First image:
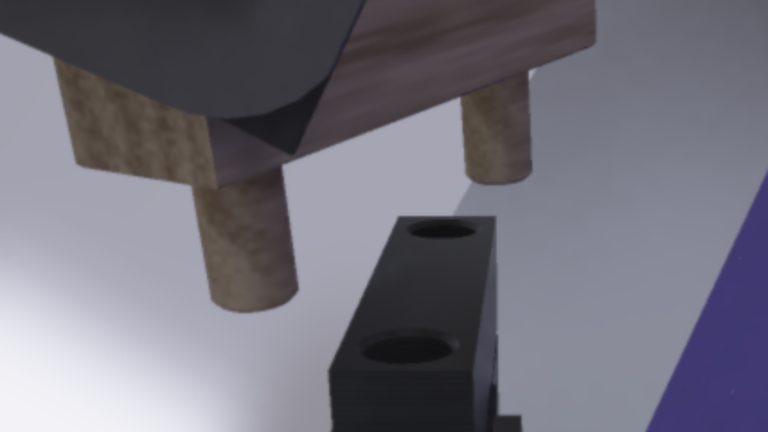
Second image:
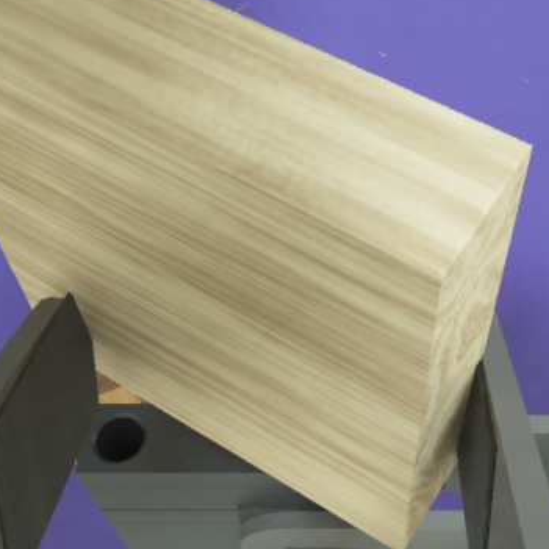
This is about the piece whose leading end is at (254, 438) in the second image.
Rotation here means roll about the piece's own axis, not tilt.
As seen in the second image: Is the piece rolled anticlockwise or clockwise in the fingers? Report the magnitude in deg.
30° clockwise
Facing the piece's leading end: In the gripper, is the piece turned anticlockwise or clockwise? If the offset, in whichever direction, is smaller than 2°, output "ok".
anticlockwise
